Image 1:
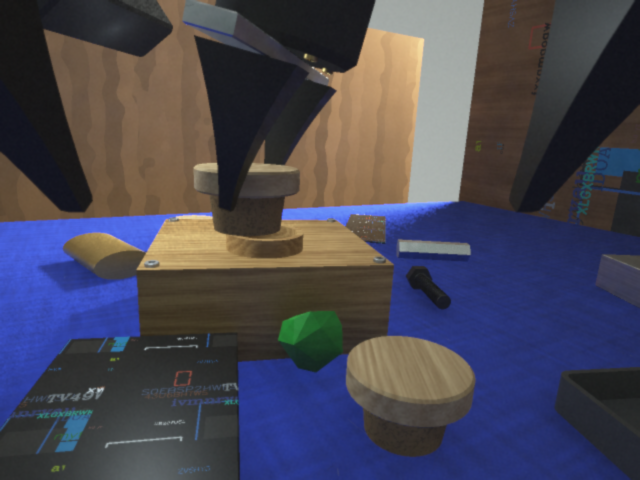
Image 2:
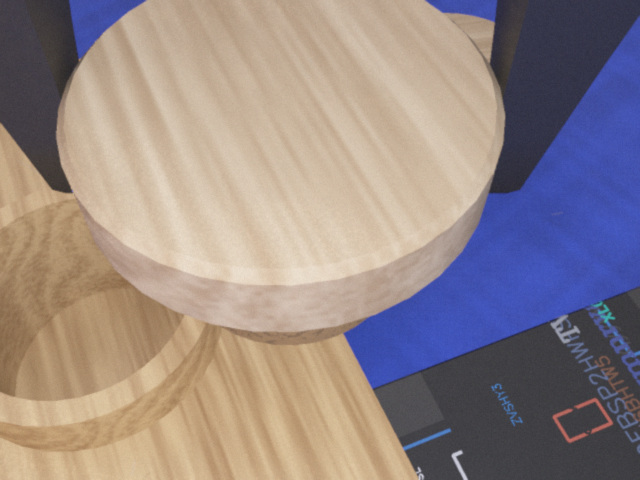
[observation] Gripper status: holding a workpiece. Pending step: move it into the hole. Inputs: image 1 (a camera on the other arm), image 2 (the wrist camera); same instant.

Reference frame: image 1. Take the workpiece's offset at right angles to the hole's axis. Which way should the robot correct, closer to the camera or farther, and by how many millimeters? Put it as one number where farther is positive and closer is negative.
+30 mm
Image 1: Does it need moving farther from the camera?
Yes.
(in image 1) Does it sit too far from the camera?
No.
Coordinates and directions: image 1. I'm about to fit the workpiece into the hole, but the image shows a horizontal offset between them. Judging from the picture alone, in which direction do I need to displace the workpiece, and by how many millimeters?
Right, 8 mm.
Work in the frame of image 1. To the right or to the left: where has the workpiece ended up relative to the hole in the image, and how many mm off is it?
To the left, 8 mm
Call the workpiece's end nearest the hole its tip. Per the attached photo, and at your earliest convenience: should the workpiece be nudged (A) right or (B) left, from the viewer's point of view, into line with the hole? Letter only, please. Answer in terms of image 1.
A
